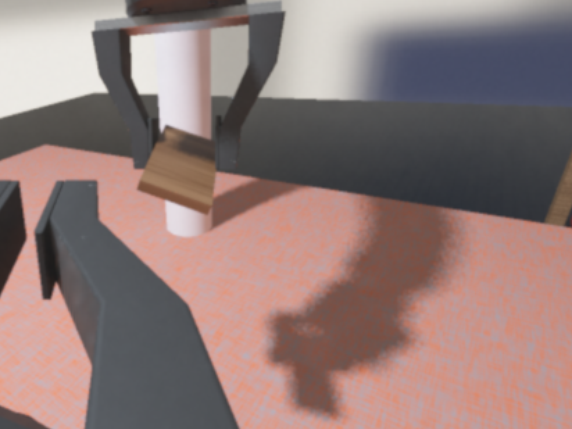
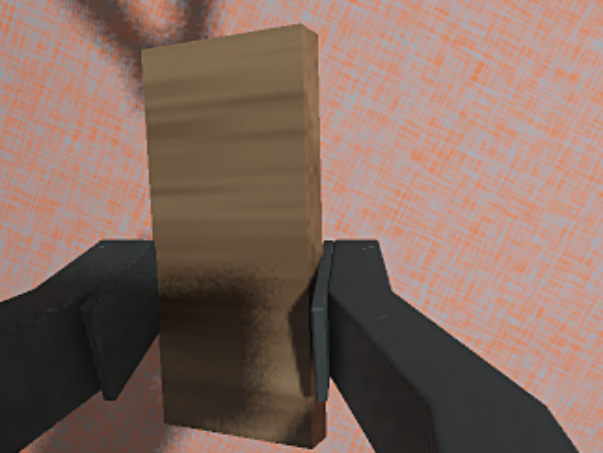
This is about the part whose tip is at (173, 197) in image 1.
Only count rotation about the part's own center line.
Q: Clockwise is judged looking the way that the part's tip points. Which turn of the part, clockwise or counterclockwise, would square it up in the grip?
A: Clockwise
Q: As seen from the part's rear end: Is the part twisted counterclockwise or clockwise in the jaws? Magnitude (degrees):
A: Counterclockwise, 22°
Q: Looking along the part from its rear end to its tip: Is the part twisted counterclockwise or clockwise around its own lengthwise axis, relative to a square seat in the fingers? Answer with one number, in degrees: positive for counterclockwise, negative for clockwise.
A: +22
